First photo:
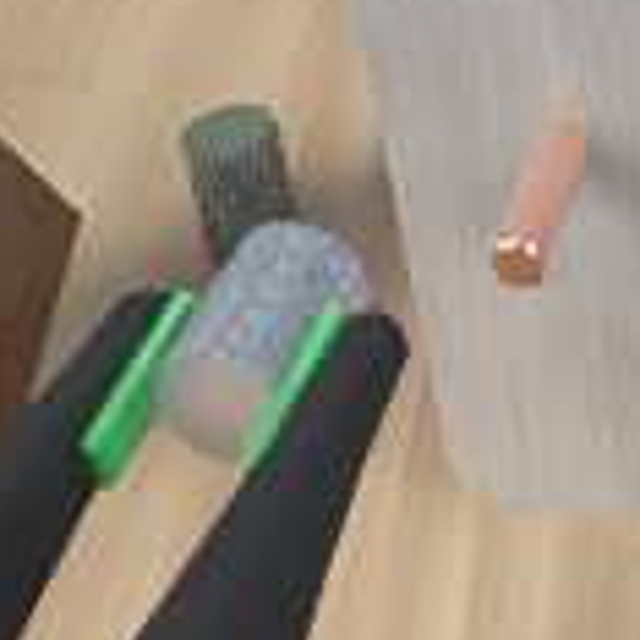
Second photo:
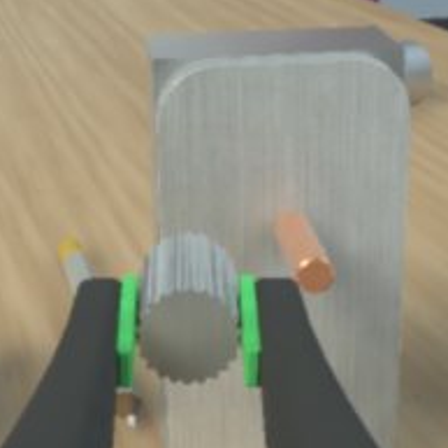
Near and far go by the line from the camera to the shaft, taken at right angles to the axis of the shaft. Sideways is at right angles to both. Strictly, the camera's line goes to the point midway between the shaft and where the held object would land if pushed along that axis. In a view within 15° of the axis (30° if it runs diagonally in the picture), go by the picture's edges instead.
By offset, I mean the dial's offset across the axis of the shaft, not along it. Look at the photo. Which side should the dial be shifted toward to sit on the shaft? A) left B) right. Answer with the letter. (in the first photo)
B

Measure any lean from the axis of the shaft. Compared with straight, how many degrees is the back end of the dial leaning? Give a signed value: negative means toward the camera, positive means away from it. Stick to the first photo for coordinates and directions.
+4°

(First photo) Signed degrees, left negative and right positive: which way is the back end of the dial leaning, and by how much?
-3°
